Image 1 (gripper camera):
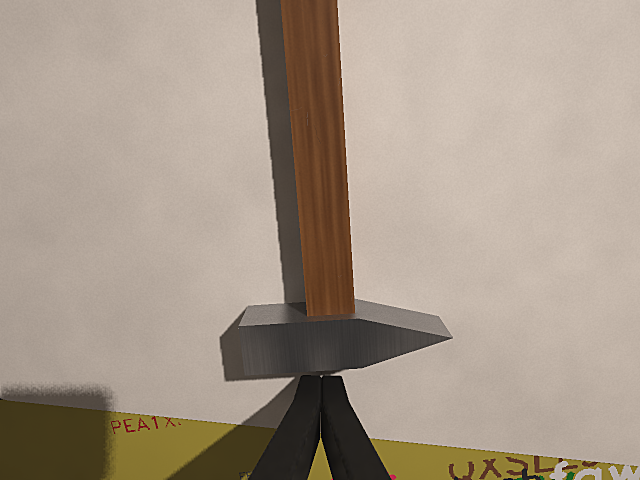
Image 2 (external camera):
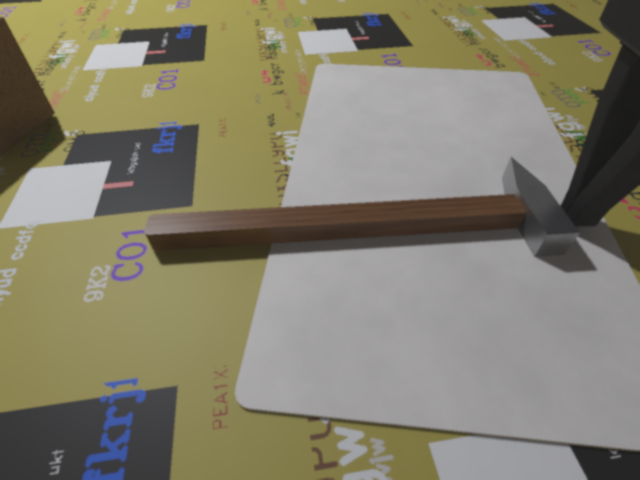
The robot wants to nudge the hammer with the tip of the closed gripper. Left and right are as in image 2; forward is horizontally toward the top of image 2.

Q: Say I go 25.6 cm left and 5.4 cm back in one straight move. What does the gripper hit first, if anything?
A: The hammer
